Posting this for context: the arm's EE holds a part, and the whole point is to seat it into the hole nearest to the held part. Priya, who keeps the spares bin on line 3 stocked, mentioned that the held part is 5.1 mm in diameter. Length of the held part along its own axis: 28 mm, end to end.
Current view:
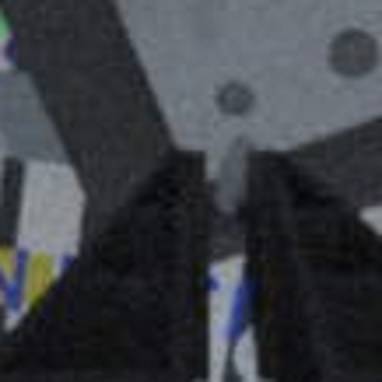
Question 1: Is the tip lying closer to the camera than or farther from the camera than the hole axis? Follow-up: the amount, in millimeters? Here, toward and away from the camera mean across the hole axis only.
closer, 0.6 mm
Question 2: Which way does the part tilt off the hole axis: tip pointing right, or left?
right
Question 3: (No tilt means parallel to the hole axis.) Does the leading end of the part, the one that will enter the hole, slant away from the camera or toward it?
away
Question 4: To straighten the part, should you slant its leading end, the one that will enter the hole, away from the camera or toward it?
toward
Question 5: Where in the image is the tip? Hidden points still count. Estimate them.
(242, 149)
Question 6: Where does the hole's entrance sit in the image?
(235, 99)
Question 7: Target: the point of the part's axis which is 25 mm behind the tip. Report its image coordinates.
(225, 215)
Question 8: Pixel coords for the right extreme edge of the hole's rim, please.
(253, 96)
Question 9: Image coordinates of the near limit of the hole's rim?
(232, 81)
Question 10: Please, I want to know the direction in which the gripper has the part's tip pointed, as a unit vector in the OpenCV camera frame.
[0.14, -0.21, 0.97]
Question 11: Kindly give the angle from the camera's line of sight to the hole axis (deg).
20°
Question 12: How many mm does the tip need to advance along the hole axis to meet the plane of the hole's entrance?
24.2 mm
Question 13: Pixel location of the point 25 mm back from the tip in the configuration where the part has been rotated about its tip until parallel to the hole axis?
(252, 223)
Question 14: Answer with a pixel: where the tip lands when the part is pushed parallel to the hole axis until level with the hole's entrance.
(234, 96)
